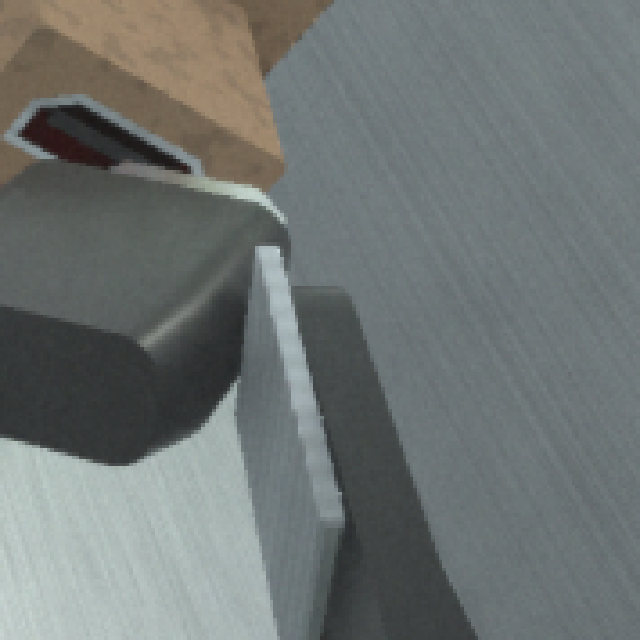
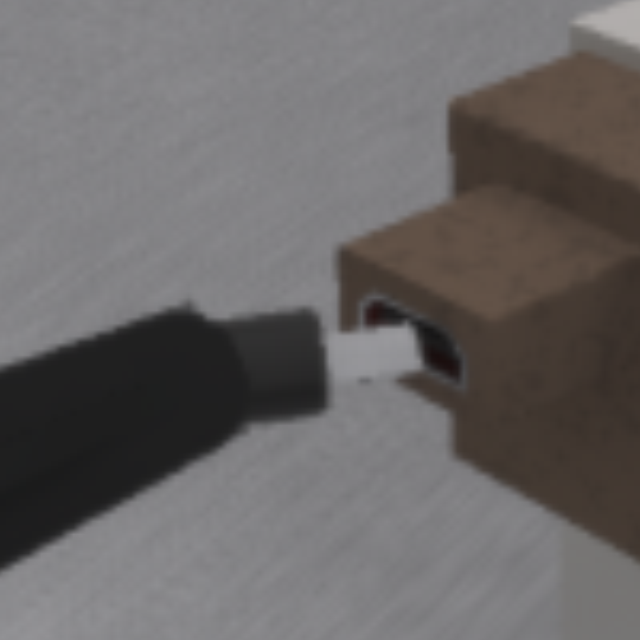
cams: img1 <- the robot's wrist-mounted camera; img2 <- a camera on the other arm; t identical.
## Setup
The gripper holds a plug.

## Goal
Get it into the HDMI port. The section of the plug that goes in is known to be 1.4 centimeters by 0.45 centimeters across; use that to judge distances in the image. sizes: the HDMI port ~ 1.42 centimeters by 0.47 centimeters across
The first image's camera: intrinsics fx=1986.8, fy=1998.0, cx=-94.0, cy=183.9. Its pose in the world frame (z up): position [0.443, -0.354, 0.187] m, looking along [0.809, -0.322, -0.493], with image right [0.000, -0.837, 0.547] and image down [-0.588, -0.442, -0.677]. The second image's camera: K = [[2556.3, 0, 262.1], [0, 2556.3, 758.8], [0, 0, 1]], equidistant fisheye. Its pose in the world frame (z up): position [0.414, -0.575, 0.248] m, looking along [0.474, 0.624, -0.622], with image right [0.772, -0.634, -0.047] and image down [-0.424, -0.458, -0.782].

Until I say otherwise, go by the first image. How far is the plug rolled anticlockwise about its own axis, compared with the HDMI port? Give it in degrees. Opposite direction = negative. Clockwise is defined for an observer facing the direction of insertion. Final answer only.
33
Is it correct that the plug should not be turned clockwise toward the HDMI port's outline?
No
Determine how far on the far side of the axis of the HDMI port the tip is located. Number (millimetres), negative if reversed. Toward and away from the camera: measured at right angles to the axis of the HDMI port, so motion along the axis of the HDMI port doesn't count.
1.7
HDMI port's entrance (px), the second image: (412, 337)
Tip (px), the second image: (407, 350)
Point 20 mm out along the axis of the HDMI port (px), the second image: (253, 409)
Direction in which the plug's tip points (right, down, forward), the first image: [0.42, -0.31, 0.85]
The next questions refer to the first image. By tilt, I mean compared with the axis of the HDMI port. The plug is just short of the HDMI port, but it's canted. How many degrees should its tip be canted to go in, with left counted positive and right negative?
+21°
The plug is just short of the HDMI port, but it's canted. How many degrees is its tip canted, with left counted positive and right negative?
-21°
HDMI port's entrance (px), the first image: (115, 157)
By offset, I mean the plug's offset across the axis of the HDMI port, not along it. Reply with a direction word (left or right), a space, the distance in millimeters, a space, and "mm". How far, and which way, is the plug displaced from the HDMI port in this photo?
right 4.5 mm
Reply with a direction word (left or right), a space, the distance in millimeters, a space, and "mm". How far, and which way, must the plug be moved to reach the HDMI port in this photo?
left 4.5 mm
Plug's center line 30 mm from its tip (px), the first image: (29, 368)
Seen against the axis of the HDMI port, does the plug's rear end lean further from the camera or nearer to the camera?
Nearer
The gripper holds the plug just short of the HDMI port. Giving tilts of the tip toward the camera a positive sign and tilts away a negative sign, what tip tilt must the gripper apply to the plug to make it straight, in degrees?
+21°
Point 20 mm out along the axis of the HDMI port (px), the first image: (142, 340)
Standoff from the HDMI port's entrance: 4.6 mm
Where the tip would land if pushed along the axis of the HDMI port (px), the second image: (442, 334)
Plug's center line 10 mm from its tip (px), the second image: (303, 365)
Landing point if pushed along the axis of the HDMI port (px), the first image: (181, 165)
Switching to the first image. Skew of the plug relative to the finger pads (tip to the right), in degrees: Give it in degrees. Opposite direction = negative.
25
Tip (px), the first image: (189, 203)
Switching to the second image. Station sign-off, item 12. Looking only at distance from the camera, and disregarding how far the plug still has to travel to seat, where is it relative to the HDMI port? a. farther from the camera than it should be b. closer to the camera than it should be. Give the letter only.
b
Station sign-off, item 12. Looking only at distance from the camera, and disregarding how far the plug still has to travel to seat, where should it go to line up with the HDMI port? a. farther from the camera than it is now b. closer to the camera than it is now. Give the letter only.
a
